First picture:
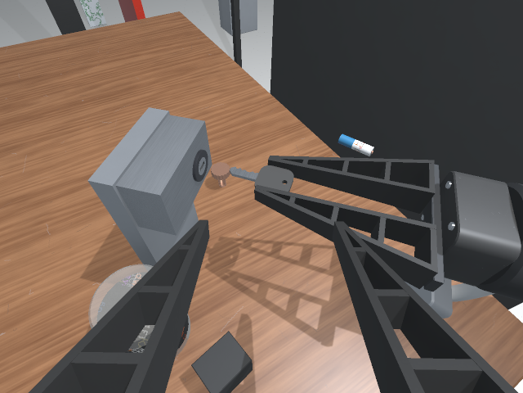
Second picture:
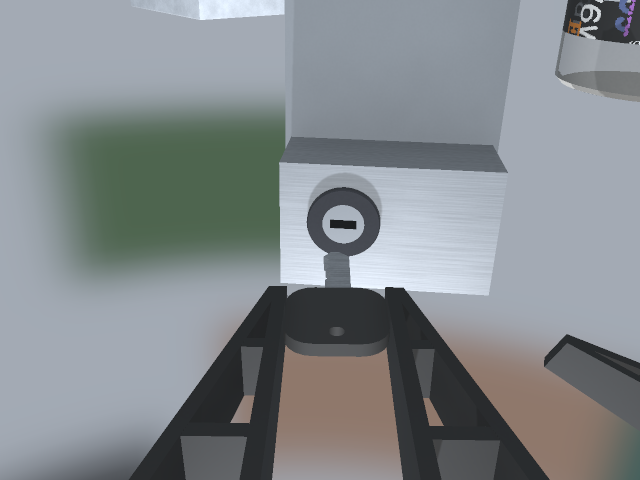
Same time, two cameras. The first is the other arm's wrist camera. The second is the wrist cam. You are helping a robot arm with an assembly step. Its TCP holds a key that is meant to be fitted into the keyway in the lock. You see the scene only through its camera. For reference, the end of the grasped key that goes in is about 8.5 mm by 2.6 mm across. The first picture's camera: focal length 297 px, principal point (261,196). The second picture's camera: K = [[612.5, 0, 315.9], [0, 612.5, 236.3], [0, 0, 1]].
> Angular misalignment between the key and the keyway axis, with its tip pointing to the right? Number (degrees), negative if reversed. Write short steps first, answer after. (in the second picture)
Tip at (335,255)
30 mm back along its center line: (335,307)
If it were straight, that would be at (327,307)
The difference has a component of 8.5 px to the right
At about 3.73 px/mm, that's 8.5 / 3.73 = 2.3 mm
Its rear end leans asin(2.3 / 30) = 4° that way, so its tip points to the left
Final answer: -4

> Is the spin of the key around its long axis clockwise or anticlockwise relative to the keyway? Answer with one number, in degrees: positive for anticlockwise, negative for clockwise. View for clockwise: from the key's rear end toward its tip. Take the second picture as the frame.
+1
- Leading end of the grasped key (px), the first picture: (230,169)
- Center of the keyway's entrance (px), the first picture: (202,166)
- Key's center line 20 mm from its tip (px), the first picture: (254,176)
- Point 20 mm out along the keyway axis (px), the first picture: (226,170)
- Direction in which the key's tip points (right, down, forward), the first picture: [-0.95, -0.25, 0.19]
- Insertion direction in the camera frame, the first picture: [-0.97, -0.20, 0.15]
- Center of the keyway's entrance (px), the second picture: (343,224)
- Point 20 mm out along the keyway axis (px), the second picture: (339,250)
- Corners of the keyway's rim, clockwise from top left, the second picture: (330,219), (356,220), (356,229), (330,227)
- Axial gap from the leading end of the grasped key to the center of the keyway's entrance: 22.9 mm
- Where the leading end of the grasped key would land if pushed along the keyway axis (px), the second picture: (339,225)
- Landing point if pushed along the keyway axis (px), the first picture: (202,164)

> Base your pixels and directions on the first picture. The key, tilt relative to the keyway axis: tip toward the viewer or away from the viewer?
Away
